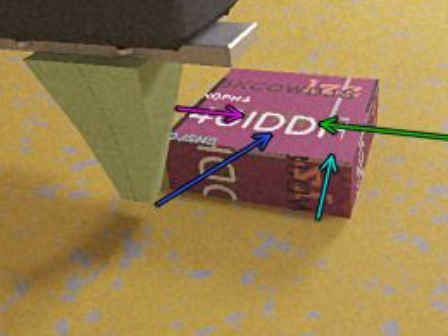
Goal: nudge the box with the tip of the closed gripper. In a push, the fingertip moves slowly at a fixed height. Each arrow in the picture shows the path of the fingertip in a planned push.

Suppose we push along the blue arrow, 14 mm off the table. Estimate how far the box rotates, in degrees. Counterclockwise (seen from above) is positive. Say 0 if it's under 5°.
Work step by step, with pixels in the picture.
The push goes from (157, 204) to (269, 135).
In the picture, it goes mostly right.
The center of mass is at (281, 130).
The push's line passes through the center of mass.
Pushing right, through the center of mass, slides it with almost no turn.
Answer: 0
